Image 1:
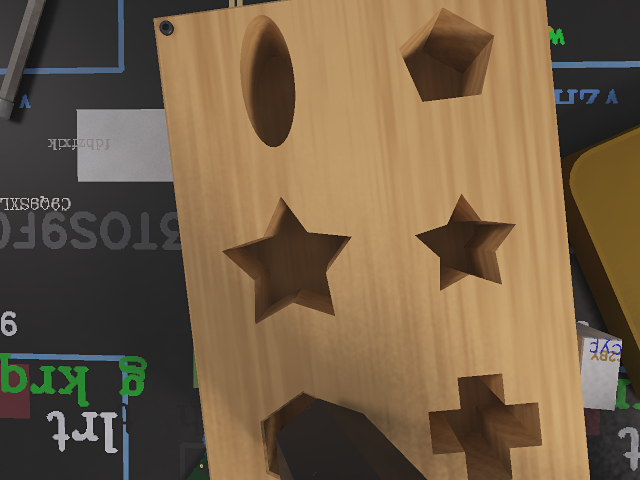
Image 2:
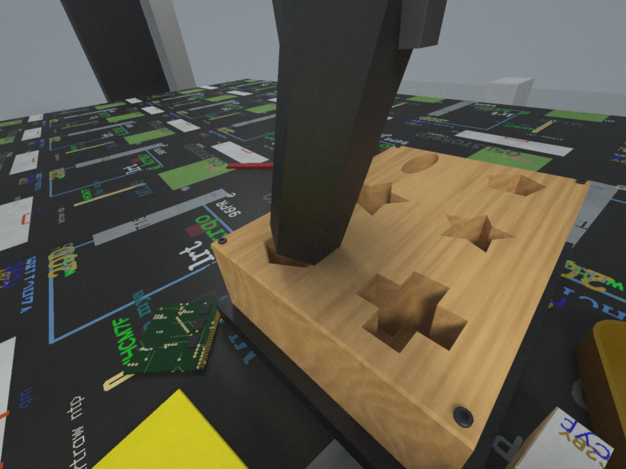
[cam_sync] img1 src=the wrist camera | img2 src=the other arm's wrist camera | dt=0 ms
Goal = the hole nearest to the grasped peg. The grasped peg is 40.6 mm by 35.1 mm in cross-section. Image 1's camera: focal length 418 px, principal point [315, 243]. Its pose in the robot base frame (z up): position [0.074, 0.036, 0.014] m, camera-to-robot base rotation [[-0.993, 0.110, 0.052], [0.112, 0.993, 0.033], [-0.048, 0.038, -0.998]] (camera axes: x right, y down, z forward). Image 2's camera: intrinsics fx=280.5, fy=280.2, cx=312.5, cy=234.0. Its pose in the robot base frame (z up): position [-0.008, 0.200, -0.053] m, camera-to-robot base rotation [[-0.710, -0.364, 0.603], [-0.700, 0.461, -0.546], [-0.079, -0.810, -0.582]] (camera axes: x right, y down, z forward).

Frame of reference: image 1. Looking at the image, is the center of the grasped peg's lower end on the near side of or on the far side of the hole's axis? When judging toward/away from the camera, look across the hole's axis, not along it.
Near side
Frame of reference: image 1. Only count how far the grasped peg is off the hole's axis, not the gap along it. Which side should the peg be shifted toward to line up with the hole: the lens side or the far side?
the far side
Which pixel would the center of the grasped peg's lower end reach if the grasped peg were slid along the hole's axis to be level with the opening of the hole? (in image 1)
[323, 439]
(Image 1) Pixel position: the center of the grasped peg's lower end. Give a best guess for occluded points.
[322, 448]
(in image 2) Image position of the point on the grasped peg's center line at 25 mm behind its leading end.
[311, 203]
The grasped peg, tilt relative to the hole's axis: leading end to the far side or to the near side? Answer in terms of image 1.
Far side
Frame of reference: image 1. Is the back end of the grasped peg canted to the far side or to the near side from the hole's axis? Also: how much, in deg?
3 degrees to the near side
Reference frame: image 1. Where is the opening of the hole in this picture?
[309, 443]
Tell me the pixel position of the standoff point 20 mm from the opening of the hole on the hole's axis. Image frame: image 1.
[305, 472]
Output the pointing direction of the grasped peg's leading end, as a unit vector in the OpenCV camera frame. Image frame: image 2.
[-0.15, 0.64, 0.75]
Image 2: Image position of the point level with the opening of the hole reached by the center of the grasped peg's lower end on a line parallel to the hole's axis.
[305, 246]
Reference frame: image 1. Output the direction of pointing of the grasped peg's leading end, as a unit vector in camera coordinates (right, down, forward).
[-0.28, -0.01, 0.96]
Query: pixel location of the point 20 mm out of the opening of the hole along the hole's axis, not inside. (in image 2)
[293, 214]
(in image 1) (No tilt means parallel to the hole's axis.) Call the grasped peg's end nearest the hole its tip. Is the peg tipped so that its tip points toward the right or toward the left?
Its tip points toward the left.
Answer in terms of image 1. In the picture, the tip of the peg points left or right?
left
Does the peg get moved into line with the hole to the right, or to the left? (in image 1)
left
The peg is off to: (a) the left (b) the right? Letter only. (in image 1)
b
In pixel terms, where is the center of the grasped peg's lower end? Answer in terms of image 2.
[304, 236]
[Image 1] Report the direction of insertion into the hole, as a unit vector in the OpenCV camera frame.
[0.05, -0.04, 1.00]
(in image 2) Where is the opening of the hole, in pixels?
[297, 243]
